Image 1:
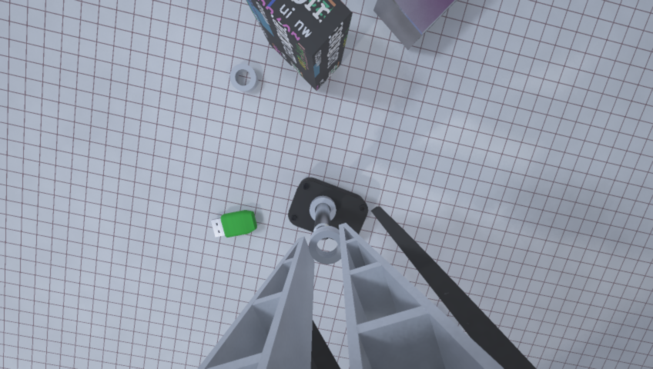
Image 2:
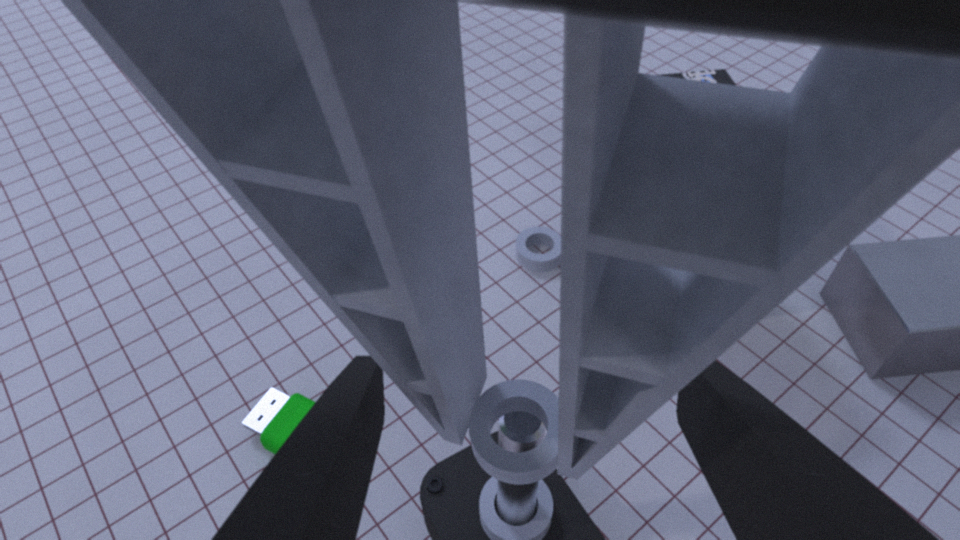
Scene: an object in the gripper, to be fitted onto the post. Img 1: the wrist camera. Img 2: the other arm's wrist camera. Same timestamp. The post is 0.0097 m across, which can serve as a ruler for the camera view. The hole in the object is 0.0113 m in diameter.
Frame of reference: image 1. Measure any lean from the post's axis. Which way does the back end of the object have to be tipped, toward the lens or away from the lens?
Toward the lens

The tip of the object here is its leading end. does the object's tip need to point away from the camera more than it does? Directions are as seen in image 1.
yes

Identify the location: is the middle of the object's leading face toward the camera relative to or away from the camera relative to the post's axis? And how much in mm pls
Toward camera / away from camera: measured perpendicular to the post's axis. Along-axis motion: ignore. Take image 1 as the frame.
Away, 5 mm

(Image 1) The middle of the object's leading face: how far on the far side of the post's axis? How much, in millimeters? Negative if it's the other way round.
+5

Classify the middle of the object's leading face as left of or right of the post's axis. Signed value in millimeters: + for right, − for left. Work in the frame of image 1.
+2

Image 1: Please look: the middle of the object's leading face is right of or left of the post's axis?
Right
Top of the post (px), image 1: [322, 232]
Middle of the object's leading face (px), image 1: [327, 242]
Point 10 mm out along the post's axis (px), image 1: [322, 239]
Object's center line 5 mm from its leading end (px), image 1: [327, 246]
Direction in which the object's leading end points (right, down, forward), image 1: [0.00, -0.24, 0.97]
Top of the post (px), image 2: [522, 418]
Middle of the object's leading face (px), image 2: [519, 437]
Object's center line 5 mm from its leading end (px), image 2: [518, 426]
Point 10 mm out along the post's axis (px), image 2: [524, 393]
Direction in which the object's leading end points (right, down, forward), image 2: [0.07, 0.62, 0.78]
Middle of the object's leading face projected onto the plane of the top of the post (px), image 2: [518, 441]
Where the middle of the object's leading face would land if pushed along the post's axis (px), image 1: [327, 240]

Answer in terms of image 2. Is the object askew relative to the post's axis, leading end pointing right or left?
Right

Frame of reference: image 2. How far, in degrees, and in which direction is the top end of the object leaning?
3° to the left
